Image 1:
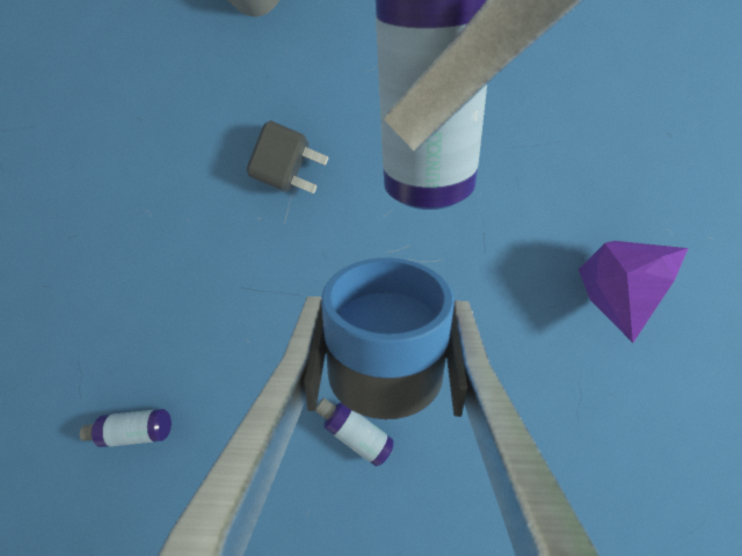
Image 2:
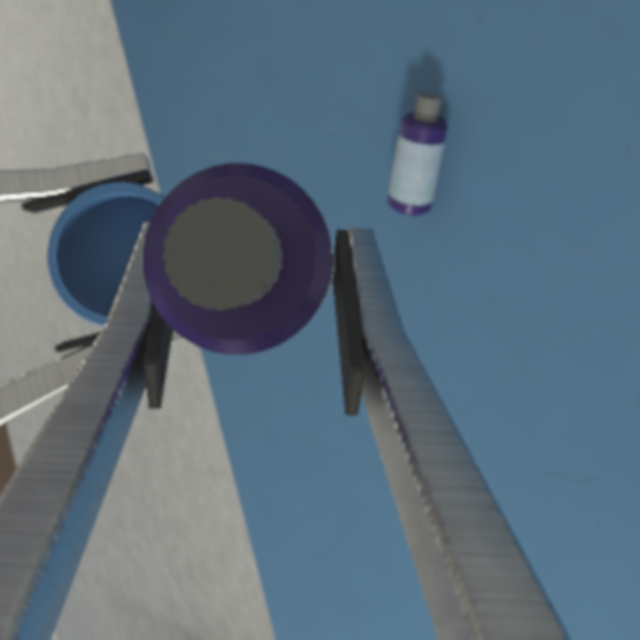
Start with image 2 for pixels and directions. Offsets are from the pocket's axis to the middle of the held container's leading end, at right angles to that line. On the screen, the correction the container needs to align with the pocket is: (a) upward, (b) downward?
(a) upward
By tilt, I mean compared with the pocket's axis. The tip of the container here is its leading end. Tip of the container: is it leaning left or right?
Right.
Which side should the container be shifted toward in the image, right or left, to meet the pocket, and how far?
Left, 31.7 mm
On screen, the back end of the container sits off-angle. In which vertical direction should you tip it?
Down
